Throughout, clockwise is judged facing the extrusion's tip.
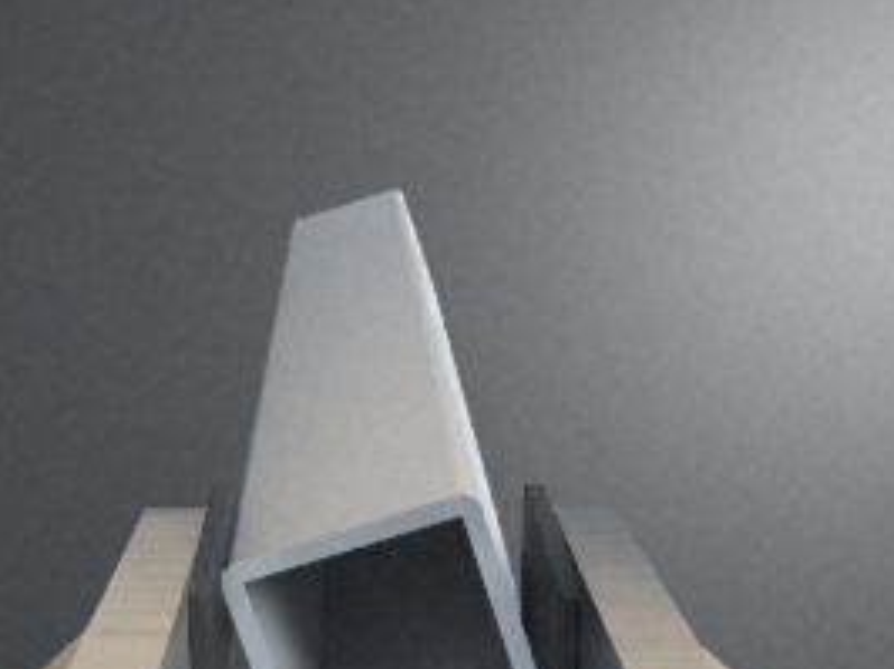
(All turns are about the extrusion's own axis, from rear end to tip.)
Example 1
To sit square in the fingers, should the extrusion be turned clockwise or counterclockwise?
Counterclockwise

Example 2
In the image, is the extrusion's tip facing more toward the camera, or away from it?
Away
